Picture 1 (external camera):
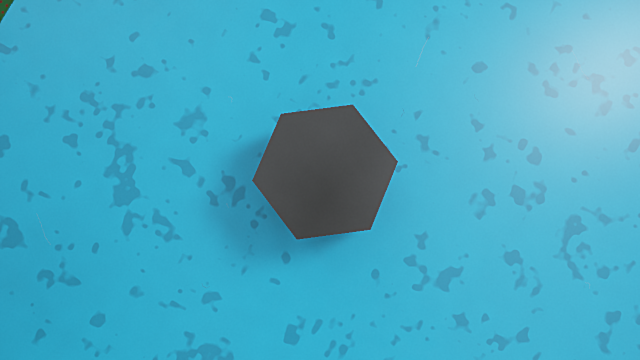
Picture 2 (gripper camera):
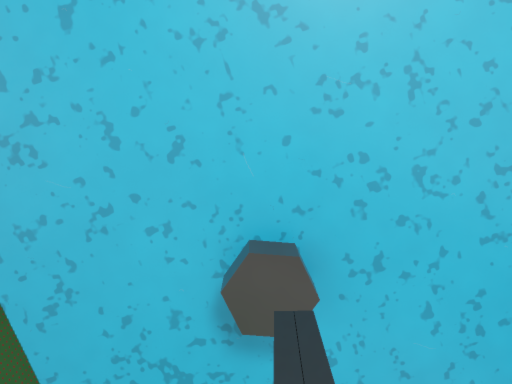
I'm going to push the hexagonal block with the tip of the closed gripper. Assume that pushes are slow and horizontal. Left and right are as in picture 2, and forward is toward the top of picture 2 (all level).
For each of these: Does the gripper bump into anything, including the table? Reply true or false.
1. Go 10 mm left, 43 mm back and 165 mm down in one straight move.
true
